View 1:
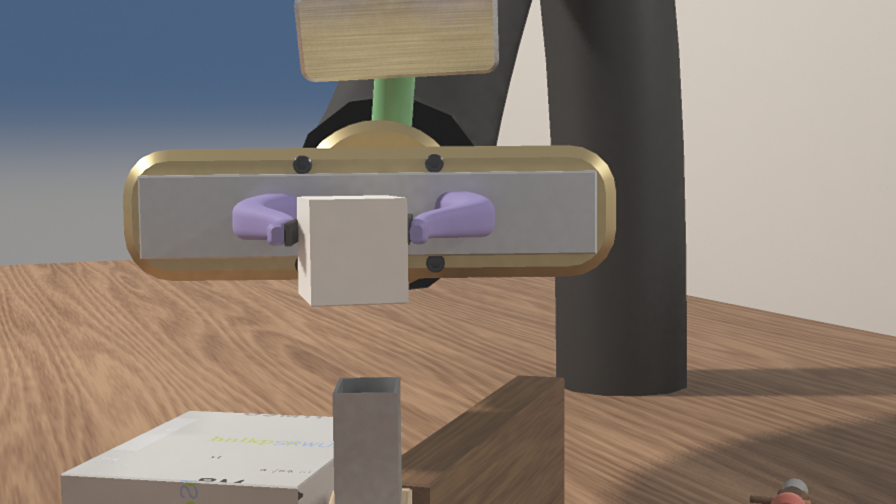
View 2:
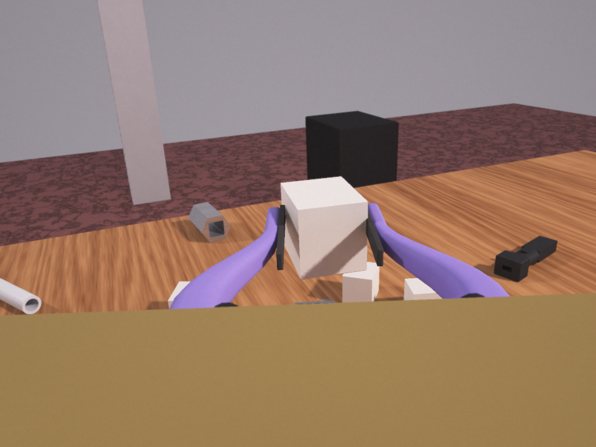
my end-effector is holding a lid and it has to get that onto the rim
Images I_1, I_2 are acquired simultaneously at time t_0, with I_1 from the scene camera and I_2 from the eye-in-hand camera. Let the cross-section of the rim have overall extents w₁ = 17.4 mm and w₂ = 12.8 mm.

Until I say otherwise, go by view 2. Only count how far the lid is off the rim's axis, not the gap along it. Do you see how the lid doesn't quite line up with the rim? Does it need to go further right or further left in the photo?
It needs to go further left.
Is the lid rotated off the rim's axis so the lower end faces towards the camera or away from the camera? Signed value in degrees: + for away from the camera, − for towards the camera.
1
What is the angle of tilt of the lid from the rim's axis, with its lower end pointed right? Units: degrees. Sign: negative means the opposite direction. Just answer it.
0
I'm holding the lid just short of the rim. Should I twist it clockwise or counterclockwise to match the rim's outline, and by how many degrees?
Clockwise, 12 degrees.
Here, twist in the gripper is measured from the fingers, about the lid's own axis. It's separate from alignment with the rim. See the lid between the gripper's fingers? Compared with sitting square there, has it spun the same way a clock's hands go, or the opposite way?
It has spun the opposite way to a clock's hands, by 12°.
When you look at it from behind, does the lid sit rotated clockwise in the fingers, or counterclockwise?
counterclockwise
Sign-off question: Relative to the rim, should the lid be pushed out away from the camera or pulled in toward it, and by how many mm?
In toward the camera, 3.5 mm
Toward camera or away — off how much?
3.5 mm away from the camera.
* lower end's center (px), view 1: (351, 299)
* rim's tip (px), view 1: (367, 385)
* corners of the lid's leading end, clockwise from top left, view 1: (298, 294), (387, 291), (408, 303), (311, 307)
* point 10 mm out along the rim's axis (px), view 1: (366, 336)
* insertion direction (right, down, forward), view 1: [0.01, 1.00, 0.09]
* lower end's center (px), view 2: (322, 257)
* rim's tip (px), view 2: (315, 316)
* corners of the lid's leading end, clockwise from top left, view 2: (284, 245), (341, 237), (366, 270), (300, 280)
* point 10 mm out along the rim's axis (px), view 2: (314, 287)
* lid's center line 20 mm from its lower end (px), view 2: (321, 193)
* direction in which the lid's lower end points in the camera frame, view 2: [0.04, 0.92, 0.39]
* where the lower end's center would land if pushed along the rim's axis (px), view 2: (324, 310)
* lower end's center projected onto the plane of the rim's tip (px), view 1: (353, 388)
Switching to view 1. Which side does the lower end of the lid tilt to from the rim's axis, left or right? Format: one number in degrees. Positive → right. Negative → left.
0
